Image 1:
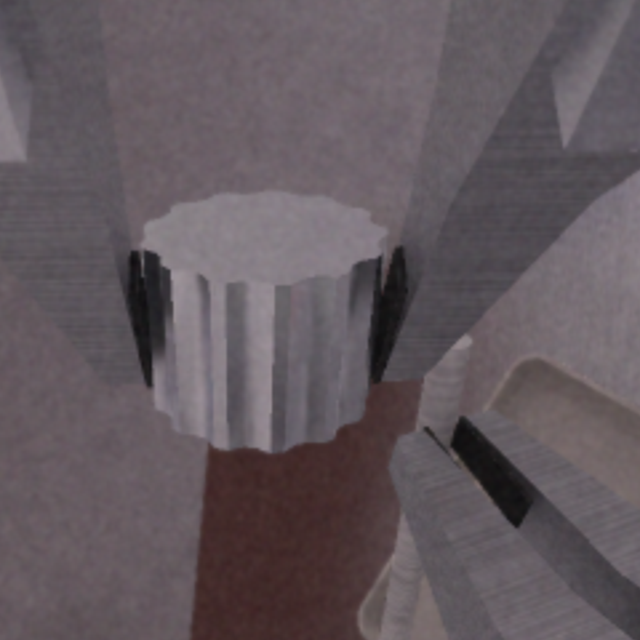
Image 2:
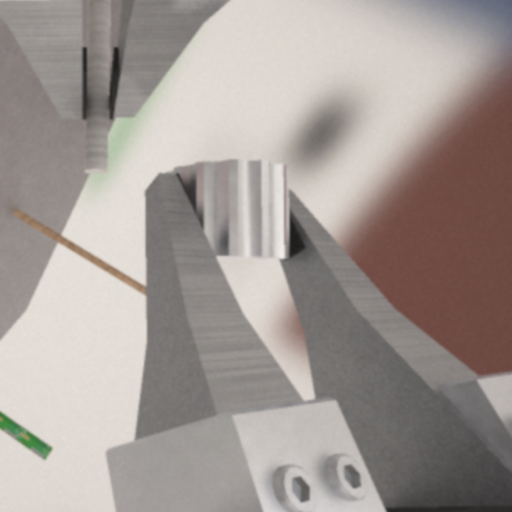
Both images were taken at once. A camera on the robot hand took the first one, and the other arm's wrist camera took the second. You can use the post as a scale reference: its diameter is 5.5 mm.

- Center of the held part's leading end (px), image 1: (260, 391)
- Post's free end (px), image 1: (451, 339)
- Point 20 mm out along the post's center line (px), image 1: (481, 185)
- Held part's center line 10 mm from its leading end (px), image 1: (262, 315)
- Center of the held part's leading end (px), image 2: (223, 173)
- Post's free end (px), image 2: (95, 171)
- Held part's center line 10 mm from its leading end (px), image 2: (223, 216)
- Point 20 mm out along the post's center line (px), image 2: (94, 255)
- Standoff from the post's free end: 0.2 mm
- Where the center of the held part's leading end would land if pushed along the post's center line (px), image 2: (223, 172)
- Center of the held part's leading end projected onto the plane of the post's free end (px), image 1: (260, 392)
